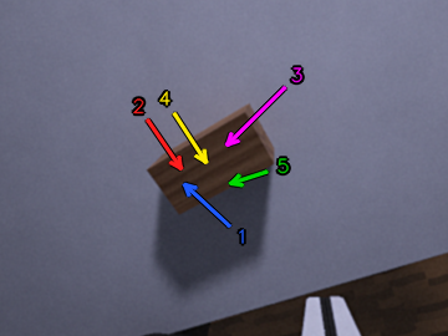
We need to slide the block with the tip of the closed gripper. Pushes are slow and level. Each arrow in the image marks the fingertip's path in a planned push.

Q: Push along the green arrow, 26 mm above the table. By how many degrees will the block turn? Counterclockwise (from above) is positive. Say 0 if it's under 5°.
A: 0
